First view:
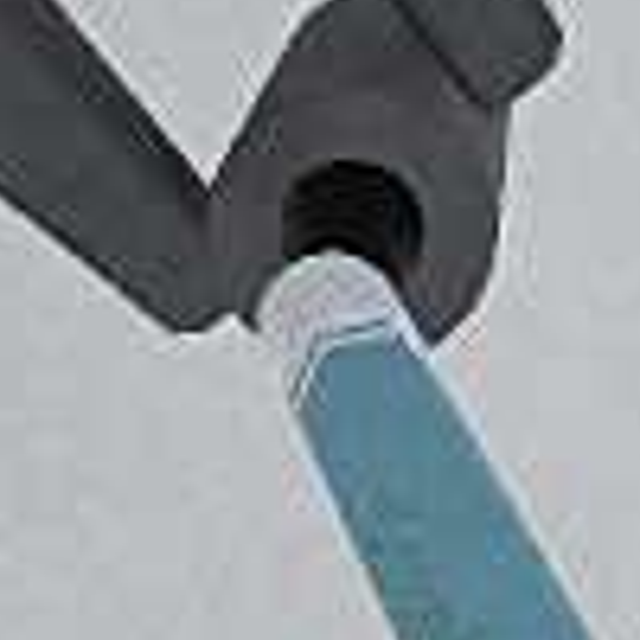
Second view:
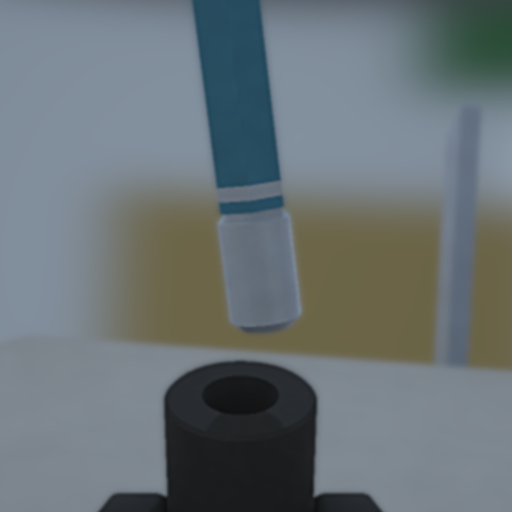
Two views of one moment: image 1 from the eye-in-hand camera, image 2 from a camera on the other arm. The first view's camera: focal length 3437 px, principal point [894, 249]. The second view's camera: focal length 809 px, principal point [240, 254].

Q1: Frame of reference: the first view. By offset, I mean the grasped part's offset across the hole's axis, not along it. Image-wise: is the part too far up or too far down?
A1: Too far down

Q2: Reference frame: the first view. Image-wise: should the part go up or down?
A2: Up

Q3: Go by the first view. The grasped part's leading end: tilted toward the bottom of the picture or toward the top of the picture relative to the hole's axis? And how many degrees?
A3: 4° up

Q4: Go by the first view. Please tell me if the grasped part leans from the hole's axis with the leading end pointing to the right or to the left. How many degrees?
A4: 12° left

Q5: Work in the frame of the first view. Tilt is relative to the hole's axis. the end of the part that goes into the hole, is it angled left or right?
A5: left
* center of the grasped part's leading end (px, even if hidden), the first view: [325, 315]
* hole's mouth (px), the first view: [351, 231]
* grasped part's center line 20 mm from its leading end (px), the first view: [391, 443]
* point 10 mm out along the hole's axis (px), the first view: [338, 271]
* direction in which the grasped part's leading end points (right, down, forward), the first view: [-0.30, -0.27, 0.91]
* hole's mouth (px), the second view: [240, 394]
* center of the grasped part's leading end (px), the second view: [266, 326]
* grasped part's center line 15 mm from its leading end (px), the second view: [247, 173]
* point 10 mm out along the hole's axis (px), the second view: [240, 301]
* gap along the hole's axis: 7 mm
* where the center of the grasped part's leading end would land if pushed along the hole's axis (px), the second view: [266, 385]
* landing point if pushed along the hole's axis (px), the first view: [334, 287]
